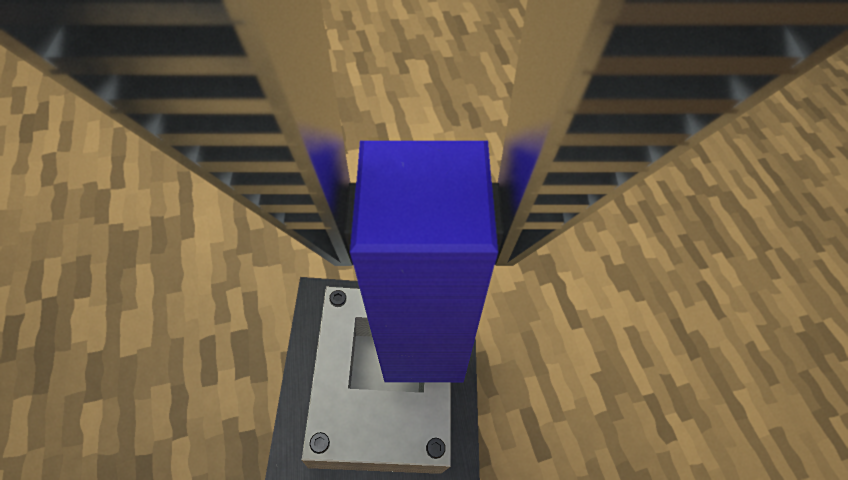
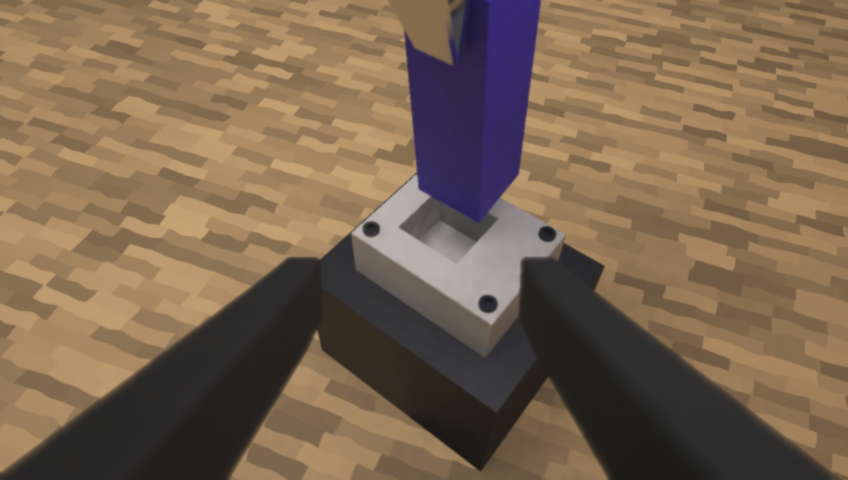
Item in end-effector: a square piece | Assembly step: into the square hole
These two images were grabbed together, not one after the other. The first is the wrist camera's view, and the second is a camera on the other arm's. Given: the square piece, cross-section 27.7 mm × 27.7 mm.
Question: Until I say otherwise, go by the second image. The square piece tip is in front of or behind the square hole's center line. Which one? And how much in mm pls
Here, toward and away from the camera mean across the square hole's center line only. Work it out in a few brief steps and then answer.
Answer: The second image: lower end at [468, 183], square hole at [448, 222]
The first image: lower end at [424, 345], square hole at [388, 353]
Let g be the gap along the axis, d the offset away from the second image's camera, and s the offset to the right in the second image
s ≈ 6.4 mm
In the second image it looks 15.6 mm out along the axis: 0.64 g + 0.77 d - 0.02 s = 15.6
In the first image it looks 12.3 mm across the axis (right is positive): 0.8 d + 0.6 s = 12.3
Solving: g = 11.9 mm, d = 10.6 mm
Final answer: Behind, 10.6 mm

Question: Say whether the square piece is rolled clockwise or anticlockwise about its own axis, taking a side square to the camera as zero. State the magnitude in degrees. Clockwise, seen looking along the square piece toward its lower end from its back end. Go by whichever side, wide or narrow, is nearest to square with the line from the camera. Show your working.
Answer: Across its lower end, its midline runs from [442, 169] to [496, 198]
Square to the camera, that would run from [436, 183] to [501, 184]
So it's rolled about 33° clockwise
Final answer: Clockwise, 33 deg

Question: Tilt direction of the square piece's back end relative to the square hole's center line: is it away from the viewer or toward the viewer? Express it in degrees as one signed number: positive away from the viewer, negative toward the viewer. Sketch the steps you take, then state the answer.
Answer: If it were straight, the square piece would be seen about 44° from end-on
It's seen about 38° from end-on
Its back end leans 44 - 38 = 6° toward the viewer, so its lower end points away from the viewer
Final answer: -6

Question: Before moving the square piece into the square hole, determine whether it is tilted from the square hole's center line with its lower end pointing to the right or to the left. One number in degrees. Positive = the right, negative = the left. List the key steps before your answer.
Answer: Lower end at [468, 183]
50 mm back along its center line: [470, 86]
If it were straight, that would be at [479, 76]
The difference has a component of 8.3 px to the left
At about 3.14 px/mm, that's 8.3 / 3.14 = 2.6 mm
Its back end leans asin(2.6 / 50) = 3° that way, so its lower end points to the right
Final answer: 3

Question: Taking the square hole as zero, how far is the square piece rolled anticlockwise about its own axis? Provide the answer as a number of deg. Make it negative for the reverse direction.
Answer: 2
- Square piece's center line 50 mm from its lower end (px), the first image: [424, 286]
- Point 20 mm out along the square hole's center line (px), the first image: [391, 335]
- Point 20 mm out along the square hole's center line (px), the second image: [451, 187]
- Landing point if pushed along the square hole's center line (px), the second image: [466, 204]
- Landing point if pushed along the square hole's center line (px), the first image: [420, 354]

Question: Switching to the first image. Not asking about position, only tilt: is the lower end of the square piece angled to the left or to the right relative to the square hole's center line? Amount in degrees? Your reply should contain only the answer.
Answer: Right, 6 deg
